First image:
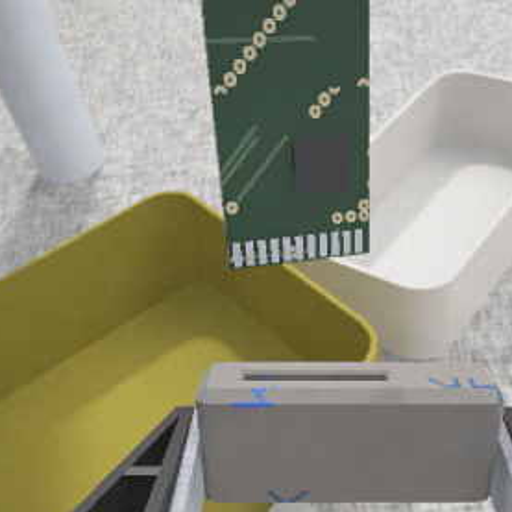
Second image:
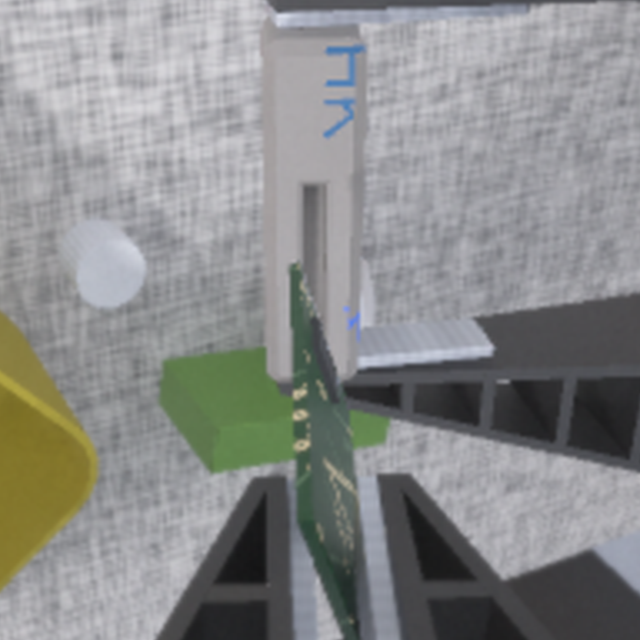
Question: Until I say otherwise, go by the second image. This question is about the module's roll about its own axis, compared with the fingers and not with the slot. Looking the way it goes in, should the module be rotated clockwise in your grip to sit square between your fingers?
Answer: Yes

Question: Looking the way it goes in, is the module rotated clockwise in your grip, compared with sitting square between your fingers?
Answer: No

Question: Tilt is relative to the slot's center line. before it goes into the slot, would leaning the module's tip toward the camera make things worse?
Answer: yes

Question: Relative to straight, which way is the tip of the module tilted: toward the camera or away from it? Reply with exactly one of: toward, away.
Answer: toward

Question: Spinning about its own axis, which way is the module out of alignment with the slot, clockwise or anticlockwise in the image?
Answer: It's out anticlockwise.

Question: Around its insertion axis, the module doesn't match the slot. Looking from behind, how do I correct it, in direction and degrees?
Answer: Clockwise by 18°

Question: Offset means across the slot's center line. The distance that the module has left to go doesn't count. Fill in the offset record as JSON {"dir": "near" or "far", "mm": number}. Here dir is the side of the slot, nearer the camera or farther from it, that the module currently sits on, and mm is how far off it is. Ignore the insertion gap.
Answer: {"dir": "far", "mm": 2.3}

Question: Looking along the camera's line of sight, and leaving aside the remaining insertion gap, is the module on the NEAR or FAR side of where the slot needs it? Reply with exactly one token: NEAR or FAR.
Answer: FAR
